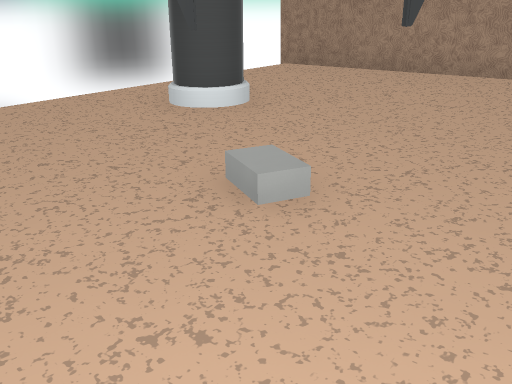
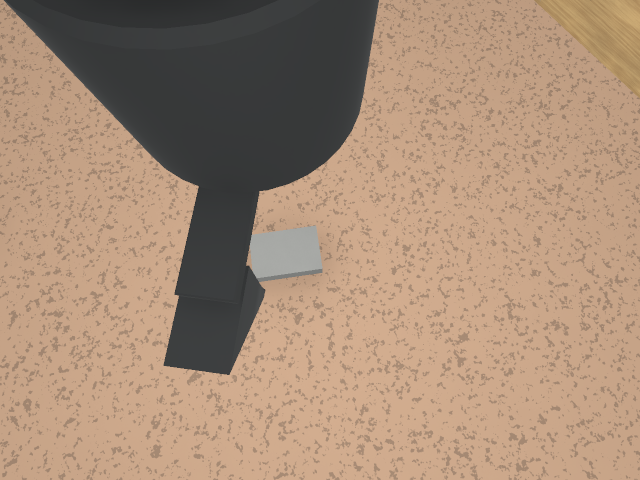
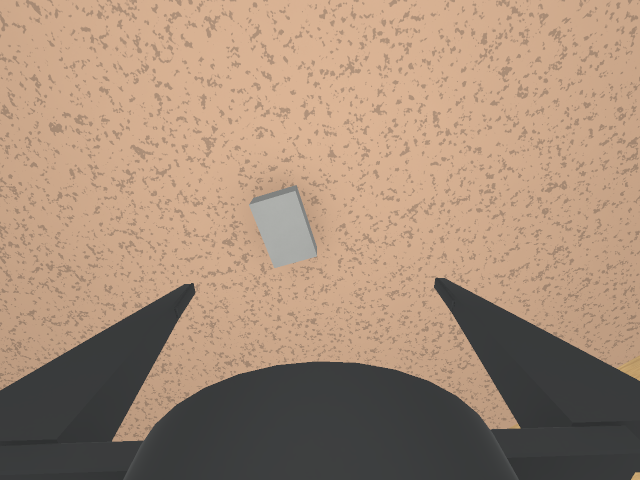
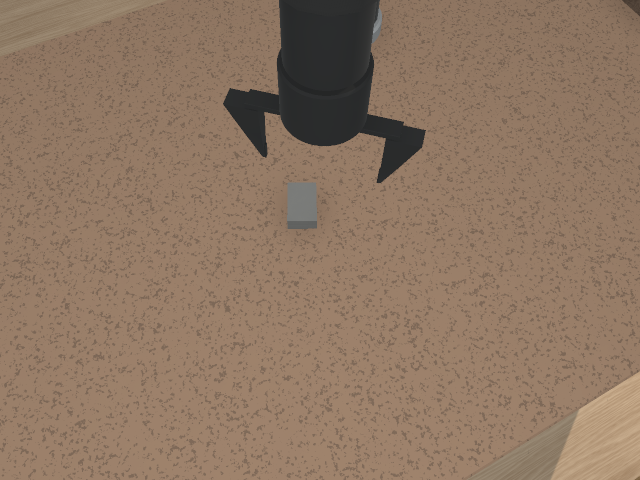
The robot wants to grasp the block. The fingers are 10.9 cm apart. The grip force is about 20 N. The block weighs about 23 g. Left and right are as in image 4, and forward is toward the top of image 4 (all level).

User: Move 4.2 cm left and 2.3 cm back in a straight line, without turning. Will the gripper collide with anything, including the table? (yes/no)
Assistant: no
